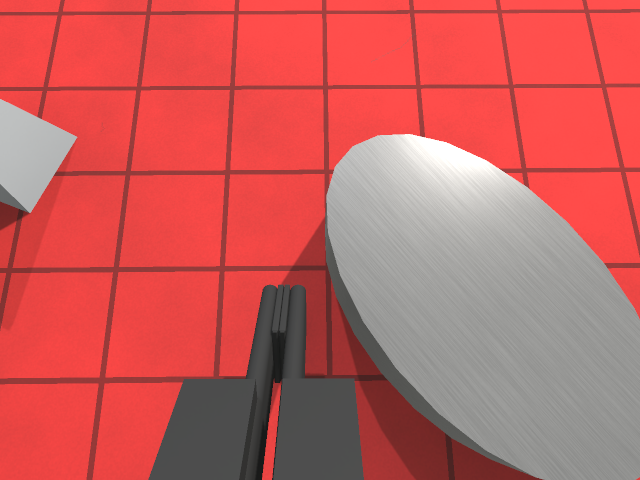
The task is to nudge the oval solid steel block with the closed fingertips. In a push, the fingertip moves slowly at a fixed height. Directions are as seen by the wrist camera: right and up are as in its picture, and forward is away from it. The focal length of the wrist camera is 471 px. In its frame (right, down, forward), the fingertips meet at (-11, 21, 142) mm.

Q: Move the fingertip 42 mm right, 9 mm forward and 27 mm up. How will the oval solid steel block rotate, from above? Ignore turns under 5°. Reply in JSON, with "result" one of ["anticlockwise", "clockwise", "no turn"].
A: {"result": "clockwise"}

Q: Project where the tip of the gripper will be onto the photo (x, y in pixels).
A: (417, 220)

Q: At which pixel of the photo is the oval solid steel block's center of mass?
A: (468, 301)

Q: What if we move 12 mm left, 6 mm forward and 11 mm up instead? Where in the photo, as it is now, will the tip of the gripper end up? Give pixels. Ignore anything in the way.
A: (247, 270)
